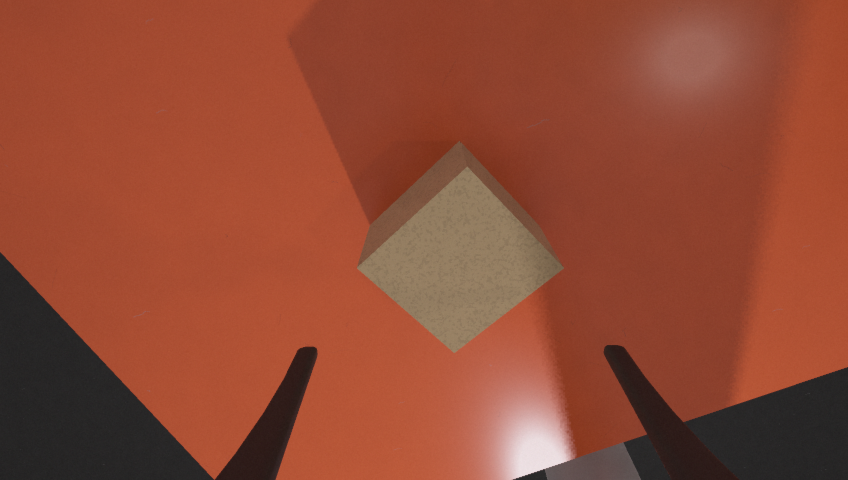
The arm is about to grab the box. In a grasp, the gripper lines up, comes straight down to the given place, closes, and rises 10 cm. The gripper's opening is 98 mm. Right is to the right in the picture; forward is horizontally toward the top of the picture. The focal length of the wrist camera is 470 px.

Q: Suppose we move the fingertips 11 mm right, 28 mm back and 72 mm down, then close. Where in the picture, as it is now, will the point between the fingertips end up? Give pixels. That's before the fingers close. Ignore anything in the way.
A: (471, 310)

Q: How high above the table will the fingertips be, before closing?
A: 20 mm

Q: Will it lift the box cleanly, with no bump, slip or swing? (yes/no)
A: no

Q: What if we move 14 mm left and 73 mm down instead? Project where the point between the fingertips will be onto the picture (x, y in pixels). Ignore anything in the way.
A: (422, 258)

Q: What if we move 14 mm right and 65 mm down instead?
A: (480, 265)
